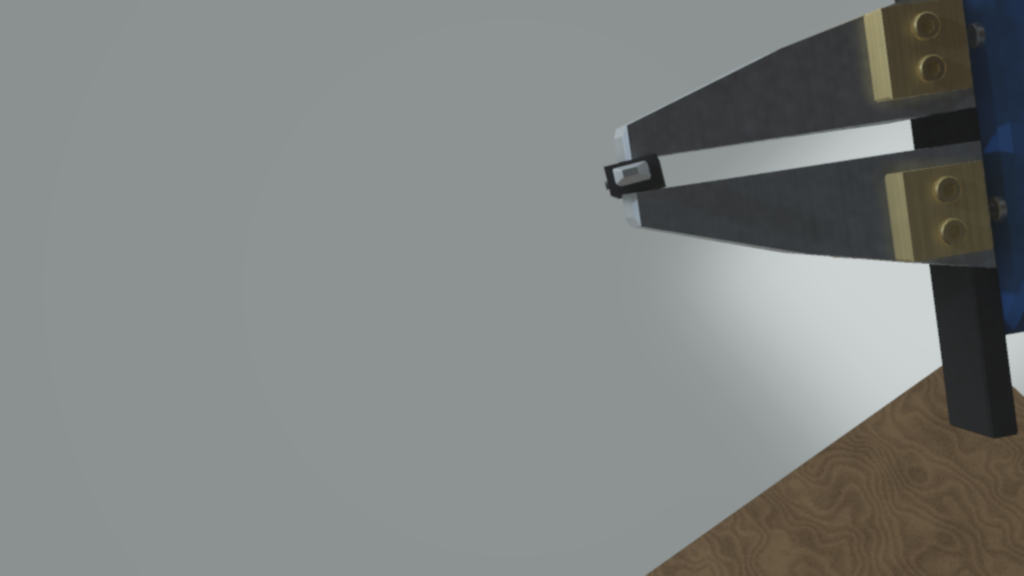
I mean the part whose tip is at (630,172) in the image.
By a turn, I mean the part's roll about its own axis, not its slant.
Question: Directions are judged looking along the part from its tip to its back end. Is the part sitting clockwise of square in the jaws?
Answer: No
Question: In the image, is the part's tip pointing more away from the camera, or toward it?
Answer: Toward
